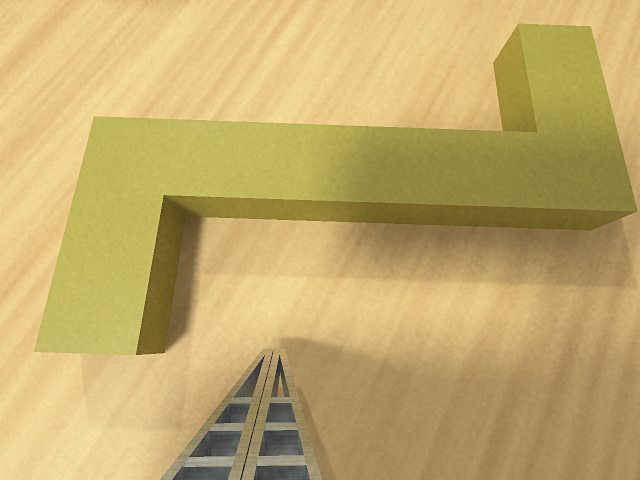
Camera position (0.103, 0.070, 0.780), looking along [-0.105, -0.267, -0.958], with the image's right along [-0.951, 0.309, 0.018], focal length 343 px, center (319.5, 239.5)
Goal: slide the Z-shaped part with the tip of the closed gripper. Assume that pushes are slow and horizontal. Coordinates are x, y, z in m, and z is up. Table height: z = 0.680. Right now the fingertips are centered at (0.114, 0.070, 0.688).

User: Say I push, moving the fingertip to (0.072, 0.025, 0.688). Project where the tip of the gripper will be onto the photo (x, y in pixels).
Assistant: (365, 161)

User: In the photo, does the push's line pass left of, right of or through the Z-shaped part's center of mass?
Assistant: Through it

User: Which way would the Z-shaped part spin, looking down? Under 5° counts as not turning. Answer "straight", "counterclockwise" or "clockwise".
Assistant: straight
